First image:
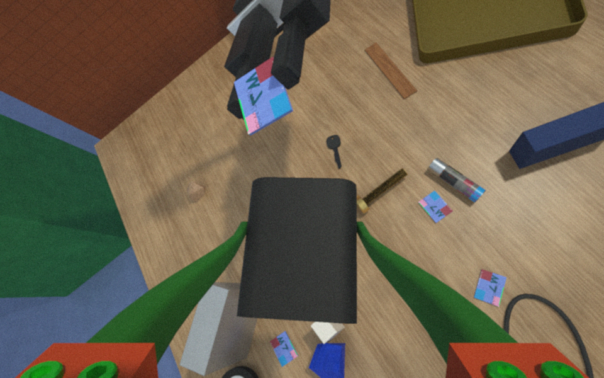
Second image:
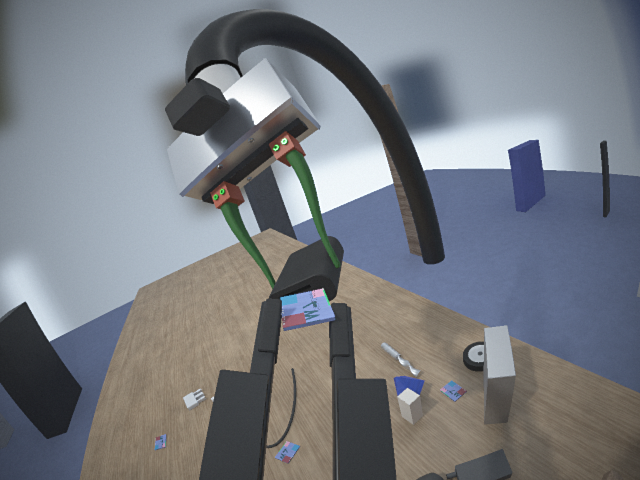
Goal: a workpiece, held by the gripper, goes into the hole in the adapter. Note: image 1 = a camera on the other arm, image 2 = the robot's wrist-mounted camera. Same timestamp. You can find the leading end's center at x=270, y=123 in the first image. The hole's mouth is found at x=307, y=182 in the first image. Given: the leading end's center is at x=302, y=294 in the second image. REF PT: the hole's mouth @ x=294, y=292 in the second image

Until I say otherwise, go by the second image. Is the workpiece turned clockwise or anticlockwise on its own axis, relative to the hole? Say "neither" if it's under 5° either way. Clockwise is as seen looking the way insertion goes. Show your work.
Across its leading end, its midline runs from x=280, y=299 to x=323, y=290
Matched to the hole, that would run from x=283, y=305 to x=320, y=283
So it's rolled about 22° clockwise
Answer: Clockwise
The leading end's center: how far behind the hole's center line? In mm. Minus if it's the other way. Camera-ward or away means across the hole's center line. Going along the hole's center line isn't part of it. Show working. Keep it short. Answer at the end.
The second image: leading end at x=302, y=294, hole at x=294, y=292
The first image: leading end at x=270, y=123, hole at x=307, y=182
Let g be the gap along the axis, d the offset away from the second image's camera, and s the offset to the right in the second image
s ≈ 4.6 mm
In the second image it looks -0.6 mm out along the axis: 0.6 g + 0.8 d - 0.02 s = -0.6
In the first image it looks 26.3 mm out along the axis: 0.93 g - 0.21 d - 0.3 s = 26.3
Solving: g = 25.3 mm, d = -19.6 mm
Answer: -19.6
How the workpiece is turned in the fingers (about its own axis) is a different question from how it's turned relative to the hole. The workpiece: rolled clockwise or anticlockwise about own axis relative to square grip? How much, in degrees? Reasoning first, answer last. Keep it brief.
Across its leading end, its midline runs from x=280, y=299 to x=323, y=290
Square in the fingers, that would run from x=280, y=294 to x=323, y=294
So it's rolled about 14° anticlockwise
Answer: 14° anticlockwise
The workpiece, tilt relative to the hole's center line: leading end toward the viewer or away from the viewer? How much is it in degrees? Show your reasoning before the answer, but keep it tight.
Leading end at x=302, y=294
30 mm back along its center line: x=308, y=321
If it were straight, that would be at x=289, y=330
The difference has a component of 12.1 px toward the viewer
At about 1.57 px/mm, that's 12.1 / 1.57 = 7.7 mm
Its back end leans asin(7.7 / 30) = 15° that way, so its leading end points away from the viewer
Answer: 15° away
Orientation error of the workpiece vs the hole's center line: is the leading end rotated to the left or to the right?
Left
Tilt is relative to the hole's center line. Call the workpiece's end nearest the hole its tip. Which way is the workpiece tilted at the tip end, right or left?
Left
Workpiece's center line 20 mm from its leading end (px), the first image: x=259, y=89
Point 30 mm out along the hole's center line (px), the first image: x=310, y=125
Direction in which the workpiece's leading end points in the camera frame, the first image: [0.29, 0.89, -0.36]
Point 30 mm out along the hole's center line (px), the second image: x=283, y=322
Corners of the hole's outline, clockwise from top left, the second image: x=278, y=297, x=309, y=284, x=311, y=287, x=280, y=300
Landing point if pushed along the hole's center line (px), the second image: x=310, y=271
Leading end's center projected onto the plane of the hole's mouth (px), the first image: x=265, y=173
